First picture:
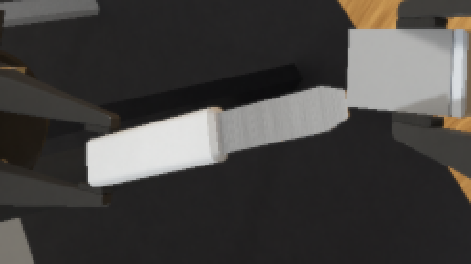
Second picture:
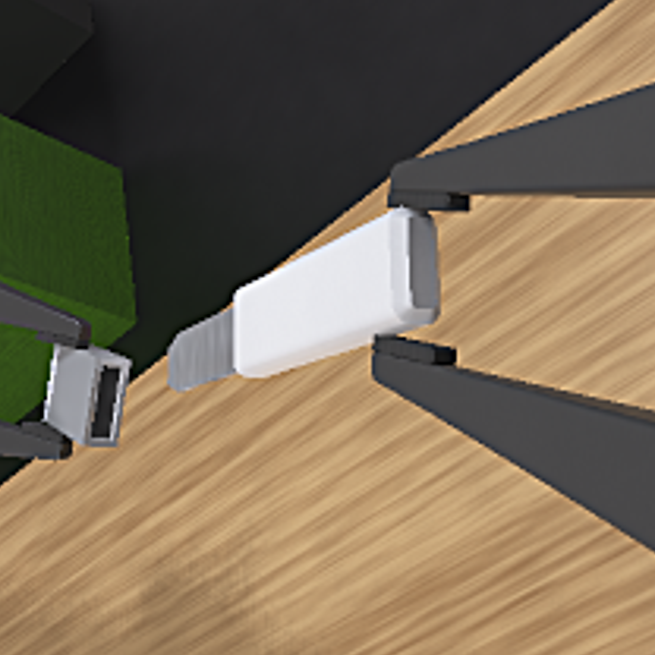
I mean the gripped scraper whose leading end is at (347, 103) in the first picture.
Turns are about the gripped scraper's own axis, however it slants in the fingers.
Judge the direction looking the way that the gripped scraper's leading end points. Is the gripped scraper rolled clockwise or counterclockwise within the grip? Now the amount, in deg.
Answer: counterclockwise, 0.6 degrees
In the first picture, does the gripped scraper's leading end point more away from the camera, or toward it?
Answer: toward
